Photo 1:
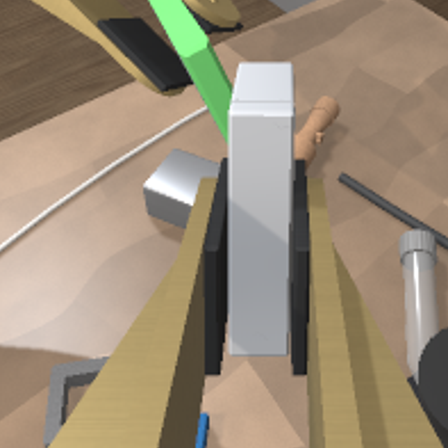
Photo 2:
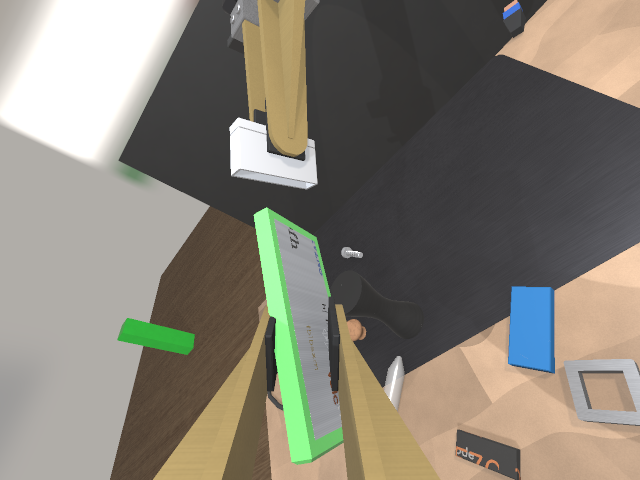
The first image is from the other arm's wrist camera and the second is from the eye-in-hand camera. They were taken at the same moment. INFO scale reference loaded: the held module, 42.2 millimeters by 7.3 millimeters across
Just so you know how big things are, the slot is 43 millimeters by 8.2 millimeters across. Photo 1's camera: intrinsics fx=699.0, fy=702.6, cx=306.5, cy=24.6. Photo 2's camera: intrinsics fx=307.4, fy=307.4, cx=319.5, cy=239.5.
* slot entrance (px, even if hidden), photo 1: (264, 171)
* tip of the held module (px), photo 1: (233, 121)
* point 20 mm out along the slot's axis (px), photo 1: (267, 131)
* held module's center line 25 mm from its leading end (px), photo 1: (209, 82)
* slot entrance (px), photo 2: (277, 180)
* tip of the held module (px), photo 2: (288, 225)
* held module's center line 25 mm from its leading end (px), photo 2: (297, 273)
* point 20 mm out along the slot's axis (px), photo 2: (278, 217)
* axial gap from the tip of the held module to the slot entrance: 25.5 mm
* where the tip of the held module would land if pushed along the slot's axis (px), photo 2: (285, 174)
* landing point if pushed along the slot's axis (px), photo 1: (224, 170)

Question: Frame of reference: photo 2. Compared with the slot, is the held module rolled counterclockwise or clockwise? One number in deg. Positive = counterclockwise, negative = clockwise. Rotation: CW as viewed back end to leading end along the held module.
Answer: -25

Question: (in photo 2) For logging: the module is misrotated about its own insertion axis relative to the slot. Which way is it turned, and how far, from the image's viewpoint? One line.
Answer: clockwise 25 degrees

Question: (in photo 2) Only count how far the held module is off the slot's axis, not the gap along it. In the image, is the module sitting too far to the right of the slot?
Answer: Yes

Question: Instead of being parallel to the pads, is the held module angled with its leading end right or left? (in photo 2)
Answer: left

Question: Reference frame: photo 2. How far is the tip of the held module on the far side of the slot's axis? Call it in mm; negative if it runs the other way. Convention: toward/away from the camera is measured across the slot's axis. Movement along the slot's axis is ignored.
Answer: -7.0

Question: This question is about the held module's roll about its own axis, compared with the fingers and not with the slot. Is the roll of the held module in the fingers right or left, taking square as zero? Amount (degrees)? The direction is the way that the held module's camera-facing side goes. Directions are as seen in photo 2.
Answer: 31° left

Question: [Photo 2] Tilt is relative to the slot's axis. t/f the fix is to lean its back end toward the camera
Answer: false

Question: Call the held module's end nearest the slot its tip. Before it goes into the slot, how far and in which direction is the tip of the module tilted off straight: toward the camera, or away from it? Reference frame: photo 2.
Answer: 18° away from the camera

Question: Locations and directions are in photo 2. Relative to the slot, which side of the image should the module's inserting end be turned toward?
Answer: Right
